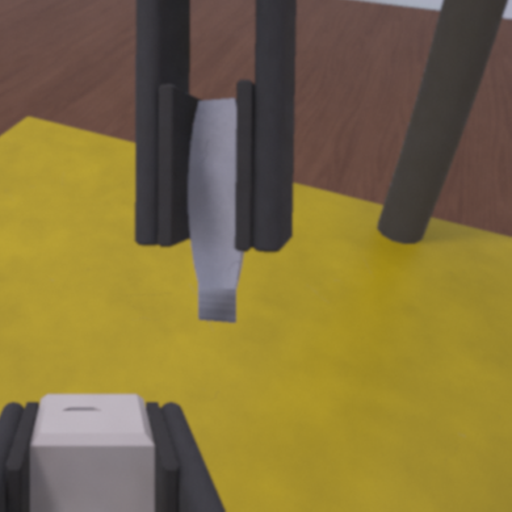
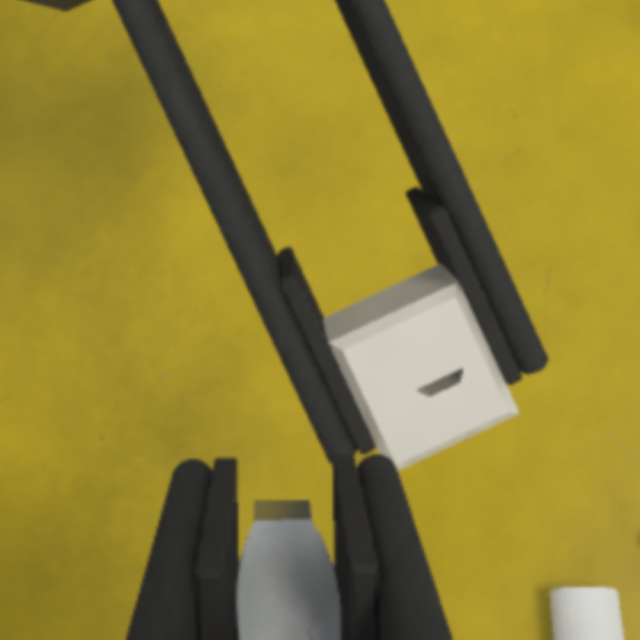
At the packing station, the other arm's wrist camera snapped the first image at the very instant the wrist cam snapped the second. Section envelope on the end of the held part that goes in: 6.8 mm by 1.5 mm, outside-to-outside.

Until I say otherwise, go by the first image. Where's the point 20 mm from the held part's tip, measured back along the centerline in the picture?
[217, 209]
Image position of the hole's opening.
[81, 409]
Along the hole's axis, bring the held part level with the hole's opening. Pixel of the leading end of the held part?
[217, 410]
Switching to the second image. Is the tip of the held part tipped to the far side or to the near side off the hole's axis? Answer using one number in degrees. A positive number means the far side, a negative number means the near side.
-1
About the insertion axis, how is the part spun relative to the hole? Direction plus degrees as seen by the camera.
CW 25°
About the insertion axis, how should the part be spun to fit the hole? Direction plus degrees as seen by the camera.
CCW 25°
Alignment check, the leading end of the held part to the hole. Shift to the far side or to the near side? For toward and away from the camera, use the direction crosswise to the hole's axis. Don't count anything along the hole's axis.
near side
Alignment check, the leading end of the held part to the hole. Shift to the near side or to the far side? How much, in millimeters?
3.4 mm to the near side
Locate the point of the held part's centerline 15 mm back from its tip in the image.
[285, 567]
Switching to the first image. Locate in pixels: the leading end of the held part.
[218, 320]
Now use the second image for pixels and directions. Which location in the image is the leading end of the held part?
[281, 505]
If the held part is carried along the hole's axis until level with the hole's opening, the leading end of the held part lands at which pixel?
[280, 456]
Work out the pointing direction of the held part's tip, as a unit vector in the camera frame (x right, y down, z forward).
[-0.03, -0.03, 1.00]
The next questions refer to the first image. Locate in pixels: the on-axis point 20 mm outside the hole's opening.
[81, 299]
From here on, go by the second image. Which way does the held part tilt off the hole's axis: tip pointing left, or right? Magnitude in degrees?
0°
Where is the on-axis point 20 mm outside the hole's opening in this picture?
[471, 434]
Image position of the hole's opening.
[442, 384]
